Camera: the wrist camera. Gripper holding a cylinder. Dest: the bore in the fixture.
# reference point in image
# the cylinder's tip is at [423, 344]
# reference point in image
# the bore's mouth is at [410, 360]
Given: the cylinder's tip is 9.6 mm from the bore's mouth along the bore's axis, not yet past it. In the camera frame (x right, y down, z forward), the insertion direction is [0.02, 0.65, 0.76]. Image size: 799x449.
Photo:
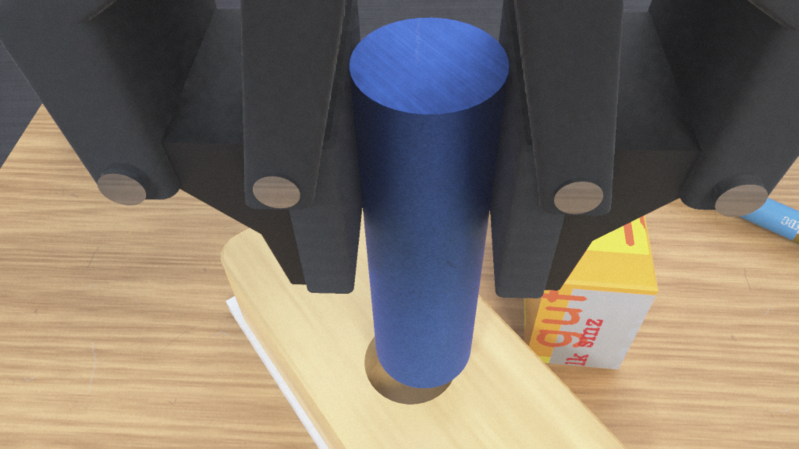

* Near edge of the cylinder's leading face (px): [423, 388]
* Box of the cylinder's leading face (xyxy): [375, 303, 471, 388]
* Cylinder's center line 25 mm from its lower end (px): [425, 261]
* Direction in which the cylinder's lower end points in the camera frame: [0.01, 0.64, 0.76]
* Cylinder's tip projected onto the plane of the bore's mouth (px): [423, 369]
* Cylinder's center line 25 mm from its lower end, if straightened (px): [424, 260]
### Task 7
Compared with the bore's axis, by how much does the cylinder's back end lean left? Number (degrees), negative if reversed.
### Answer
0
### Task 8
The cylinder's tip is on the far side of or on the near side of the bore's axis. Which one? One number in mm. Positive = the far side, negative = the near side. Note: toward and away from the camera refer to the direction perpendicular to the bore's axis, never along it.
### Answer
-1.8
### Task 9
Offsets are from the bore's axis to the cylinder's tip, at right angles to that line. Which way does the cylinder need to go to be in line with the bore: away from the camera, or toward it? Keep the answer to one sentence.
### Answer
It needs to go away from the camera.
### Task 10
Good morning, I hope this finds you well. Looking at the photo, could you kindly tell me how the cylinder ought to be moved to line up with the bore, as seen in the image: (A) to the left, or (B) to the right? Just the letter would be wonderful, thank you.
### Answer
A
